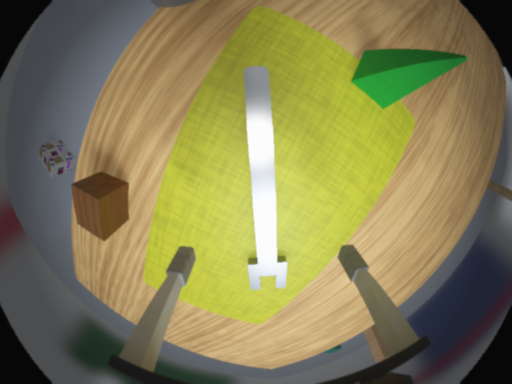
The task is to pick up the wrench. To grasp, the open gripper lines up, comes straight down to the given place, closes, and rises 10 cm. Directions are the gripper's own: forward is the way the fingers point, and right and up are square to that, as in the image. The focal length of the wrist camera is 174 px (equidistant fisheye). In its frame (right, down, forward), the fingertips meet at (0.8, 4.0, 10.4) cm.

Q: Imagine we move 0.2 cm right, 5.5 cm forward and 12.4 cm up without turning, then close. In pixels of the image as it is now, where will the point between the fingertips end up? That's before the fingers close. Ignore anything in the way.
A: (270, 70)

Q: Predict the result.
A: It swings in the fingers, since they grip too far from its center of mass.

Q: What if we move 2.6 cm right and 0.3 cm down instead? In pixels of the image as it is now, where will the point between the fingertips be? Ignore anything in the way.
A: (307, 257)

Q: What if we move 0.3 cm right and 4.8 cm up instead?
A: (279, 181)

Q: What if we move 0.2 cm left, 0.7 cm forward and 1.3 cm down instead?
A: (264, 263)

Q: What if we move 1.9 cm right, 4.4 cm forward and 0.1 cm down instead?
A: (287, 222)
